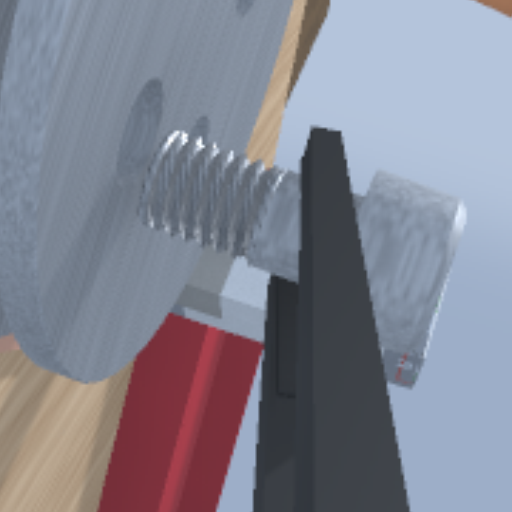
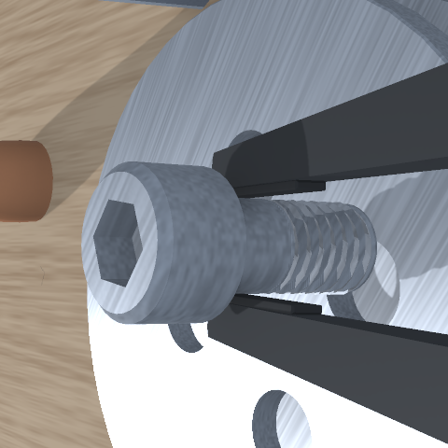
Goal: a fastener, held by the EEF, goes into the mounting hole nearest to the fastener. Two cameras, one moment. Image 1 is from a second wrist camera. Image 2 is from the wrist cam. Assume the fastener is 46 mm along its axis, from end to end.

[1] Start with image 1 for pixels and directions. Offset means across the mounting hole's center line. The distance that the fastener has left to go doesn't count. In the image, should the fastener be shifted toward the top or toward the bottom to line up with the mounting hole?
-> Toward the top

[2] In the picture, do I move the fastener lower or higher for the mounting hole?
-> Move it higher in the picture.

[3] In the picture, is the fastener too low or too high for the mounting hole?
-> It's too low in the picture.

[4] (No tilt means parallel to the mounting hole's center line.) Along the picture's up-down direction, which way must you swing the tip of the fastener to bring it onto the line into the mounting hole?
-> Downward

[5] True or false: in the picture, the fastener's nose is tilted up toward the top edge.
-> True

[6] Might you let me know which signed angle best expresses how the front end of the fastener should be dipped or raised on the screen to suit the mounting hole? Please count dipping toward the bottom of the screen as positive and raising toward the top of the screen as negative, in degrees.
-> +3°

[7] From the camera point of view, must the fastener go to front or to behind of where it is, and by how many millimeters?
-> To front, 3.7 mm
